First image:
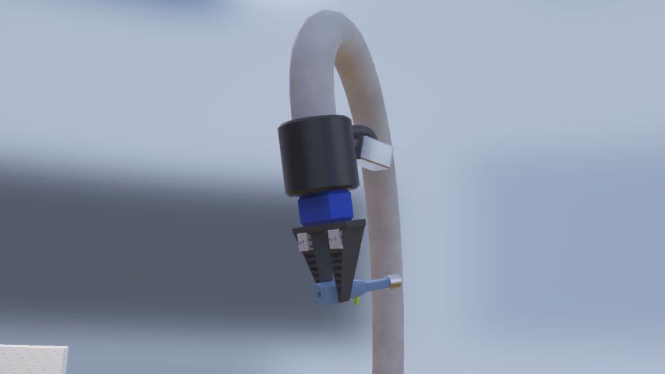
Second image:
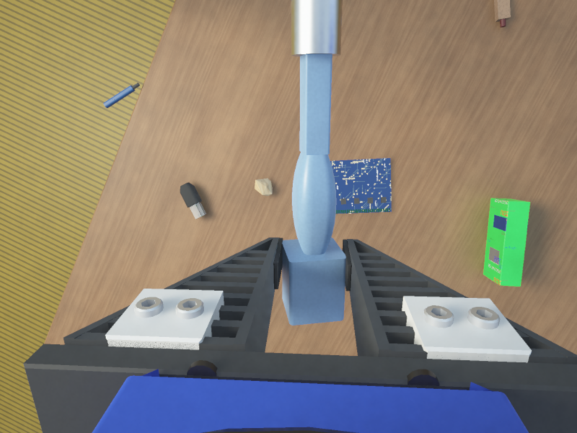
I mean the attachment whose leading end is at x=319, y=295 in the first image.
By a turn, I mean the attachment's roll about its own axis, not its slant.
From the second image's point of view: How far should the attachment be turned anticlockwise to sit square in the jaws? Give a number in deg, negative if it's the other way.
-13
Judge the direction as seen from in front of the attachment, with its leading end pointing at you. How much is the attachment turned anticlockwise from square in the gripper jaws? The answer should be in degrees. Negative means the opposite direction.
-13
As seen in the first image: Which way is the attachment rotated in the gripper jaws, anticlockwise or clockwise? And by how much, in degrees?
clockwise, 13°
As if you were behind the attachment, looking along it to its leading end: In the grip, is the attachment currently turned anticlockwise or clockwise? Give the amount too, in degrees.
anticlockwise, 13°
